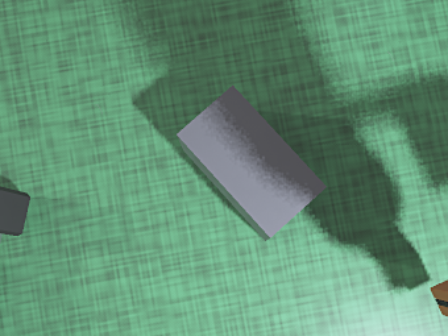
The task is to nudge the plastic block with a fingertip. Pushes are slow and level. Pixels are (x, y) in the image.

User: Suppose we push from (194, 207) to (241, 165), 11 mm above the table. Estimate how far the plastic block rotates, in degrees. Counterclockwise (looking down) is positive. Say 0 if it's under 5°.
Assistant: -20
